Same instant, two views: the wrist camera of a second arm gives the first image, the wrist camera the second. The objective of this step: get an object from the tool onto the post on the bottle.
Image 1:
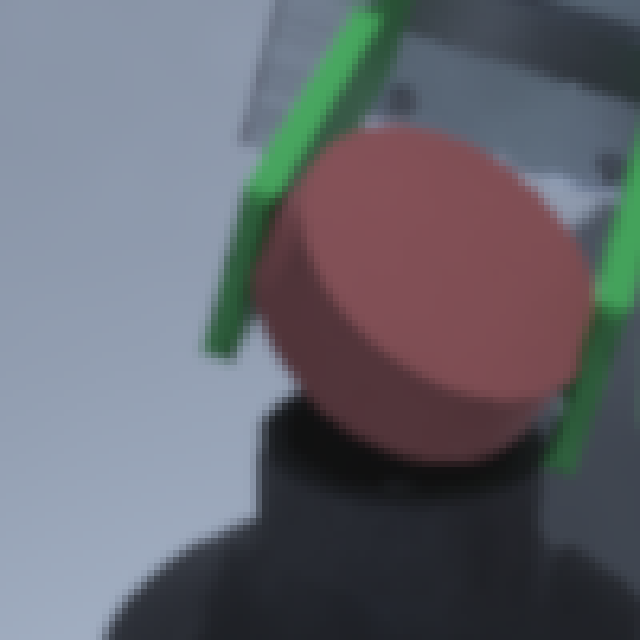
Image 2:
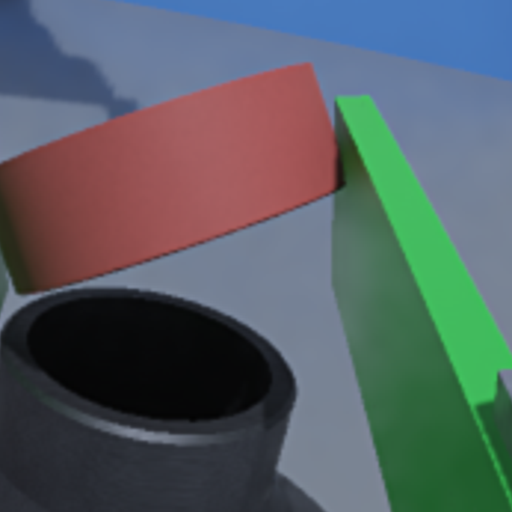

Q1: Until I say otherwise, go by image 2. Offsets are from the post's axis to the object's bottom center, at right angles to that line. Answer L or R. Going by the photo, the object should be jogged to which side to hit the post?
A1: L
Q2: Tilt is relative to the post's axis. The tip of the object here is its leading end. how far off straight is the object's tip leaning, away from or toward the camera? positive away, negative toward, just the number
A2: -18°
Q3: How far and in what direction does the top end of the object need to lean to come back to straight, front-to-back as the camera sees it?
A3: 18° toward the camera
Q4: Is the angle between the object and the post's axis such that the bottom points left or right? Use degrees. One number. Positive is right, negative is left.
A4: 31
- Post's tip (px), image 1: x=402, y=432
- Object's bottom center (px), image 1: x=398, y=324
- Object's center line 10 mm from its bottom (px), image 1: x=438, y=275
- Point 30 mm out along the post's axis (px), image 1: x=412, y=201
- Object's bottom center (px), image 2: x=182, y=237
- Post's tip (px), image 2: x=150, y=353
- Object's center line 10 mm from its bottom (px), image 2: x=153, y=150
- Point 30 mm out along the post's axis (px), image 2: x=203, y=101
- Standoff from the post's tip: 14.4 mm
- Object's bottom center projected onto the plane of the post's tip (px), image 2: x=158, y=352
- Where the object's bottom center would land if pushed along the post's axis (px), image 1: x=394, y=433
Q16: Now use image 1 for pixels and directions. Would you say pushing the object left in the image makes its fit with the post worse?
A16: Yes
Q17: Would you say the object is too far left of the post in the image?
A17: Yes
